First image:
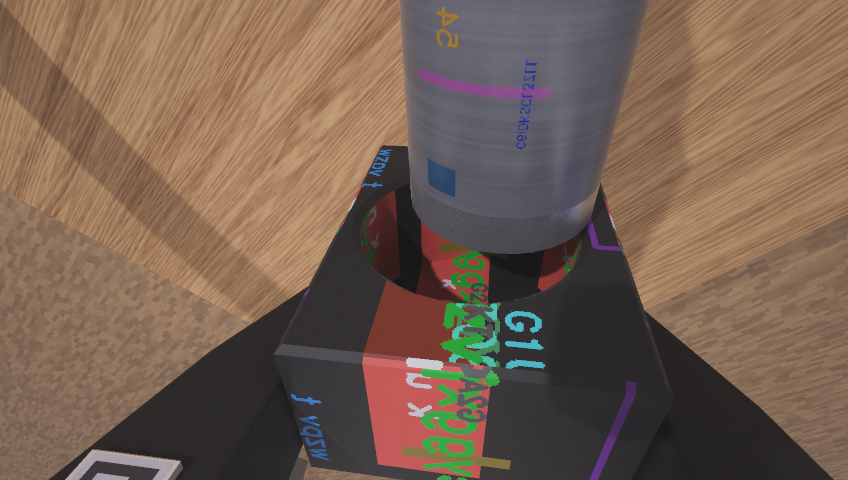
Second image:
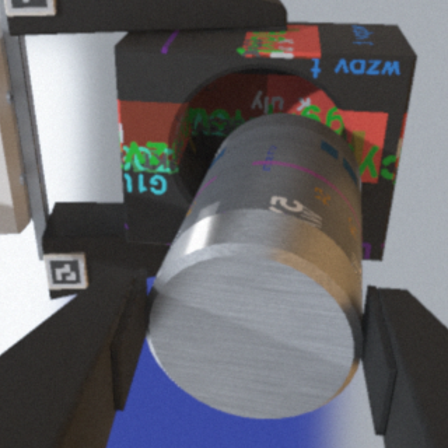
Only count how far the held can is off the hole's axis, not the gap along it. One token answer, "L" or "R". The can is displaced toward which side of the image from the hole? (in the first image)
R

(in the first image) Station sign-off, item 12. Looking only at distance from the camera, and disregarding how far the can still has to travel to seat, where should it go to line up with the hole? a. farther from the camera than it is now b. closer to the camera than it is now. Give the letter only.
b

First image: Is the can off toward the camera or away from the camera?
away from the camera

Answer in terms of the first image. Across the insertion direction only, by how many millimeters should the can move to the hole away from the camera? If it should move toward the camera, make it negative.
-9.6 mm

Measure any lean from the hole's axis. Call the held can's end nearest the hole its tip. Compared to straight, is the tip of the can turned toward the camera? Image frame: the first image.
No

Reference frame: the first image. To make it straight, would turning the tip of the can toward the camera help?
Yes

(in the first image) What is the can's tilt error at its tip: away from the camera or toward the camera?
The tip is off by 5° away from the camera.
